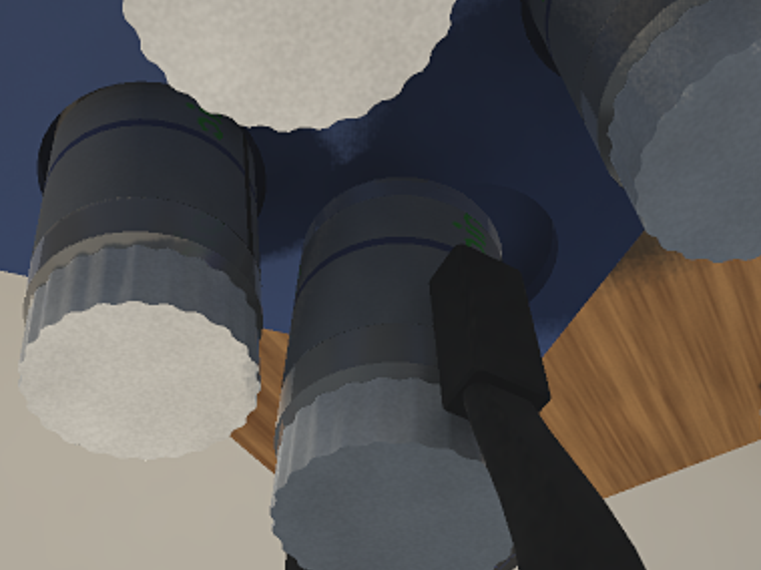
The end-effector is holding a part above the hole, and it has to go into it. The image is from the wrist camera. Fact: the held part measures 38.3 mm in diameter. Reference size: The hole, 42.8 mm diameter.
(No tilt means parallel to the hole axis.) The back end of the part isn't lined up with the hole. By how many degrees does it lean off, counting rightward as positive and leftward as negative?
-8°
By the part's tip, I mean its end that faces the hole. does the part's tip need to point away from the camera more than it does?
no
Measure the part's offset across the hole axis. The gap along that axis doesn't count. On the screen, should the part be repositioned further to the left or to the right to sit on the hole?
It should be repositioned further to the right.
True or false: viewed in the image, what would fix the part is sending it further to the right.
True
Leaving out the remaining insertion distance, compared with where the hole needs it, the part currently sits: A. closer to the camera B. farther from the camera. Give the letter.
A
